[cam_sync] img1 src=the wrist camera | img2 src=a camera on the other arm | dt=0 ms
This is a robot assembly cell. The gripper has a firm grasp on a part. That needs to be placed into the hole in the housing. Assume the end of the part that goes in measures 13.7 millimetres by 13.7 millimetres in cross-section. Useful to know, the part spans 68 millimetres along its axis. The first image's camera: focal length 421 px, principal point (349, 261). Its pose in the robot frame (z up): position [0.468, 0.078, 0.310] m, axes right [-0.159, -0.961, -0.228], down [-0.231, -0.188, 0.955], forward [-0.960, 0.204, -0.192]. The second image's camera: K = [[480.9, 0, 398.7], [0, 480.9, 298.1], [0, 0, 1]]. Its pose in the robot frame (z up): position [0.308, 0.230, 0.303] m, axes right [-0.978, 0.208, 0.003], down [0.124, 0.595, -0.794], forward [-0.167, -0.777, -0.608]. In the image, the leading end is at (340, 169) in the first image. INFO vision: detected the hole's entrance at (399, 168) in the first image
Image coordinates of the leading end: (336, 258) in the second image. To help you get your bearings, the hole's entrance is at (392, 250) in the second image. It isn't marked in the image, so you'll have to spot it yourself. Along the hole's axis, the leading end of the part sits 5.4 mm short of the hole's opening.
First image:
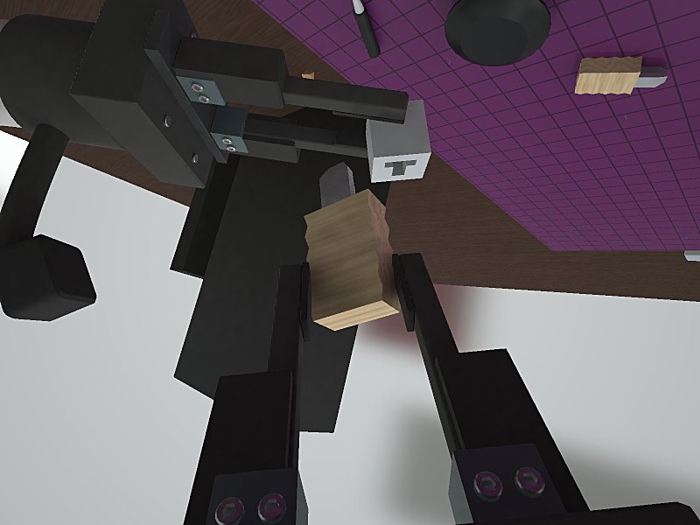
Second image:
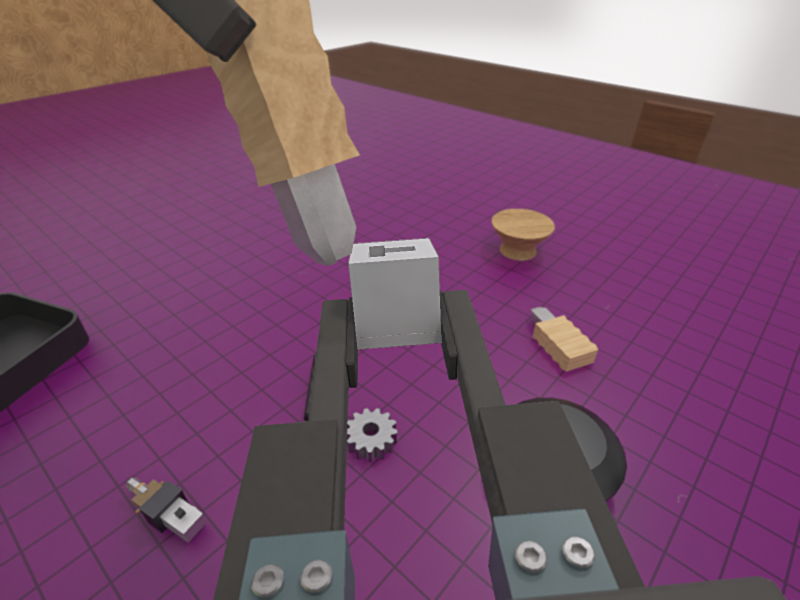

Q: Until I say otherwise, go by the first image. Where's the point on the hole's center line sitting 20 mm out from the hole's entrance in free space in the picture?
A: (404, 208)
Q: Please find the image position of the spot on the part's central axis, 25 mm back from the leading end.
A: (345, 217)
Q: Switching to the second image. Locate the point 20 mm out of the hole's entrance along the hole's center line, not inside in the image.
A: (387, 184)
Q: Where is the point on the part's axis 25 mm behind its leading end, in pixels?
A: (300, 160)
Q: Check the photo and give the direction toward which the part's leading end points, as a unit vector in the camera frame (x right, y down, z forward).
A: [0.30, 0.90, 0.31]
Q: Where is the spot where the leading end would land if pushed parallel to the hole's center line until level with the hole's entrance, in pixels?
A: (338, 279)
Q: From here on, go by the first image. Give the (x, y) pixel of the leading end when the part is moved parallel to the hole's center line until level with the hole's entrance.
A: (339, 158)
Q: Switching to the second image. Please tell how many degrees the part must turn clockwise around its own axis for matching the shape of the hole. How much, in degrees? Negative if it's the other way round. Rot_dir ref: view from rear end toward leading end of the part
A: +28
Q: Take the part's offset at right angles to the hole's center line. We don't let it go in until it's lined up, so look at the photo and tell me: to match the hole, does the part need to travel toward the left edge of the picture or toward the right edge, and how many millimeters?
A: Toward the right edge, 16 mm
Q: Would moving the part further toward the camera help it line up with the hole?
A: No
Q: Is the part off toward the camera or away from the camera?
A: toward the camera
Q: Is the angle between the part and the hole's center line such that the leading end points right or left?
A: Right
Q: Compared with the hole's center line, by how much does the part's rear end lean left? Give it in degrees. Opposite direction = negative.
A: +14
